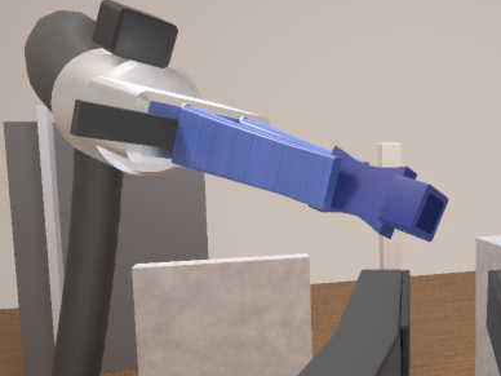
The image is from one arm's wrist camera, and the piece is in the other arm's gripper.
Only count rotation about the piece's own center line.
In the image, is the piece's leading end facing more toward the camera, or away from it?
Toward
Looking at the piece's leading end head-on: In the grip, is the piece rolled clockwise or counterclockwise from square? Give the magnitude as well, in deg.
15 degrees clockwise
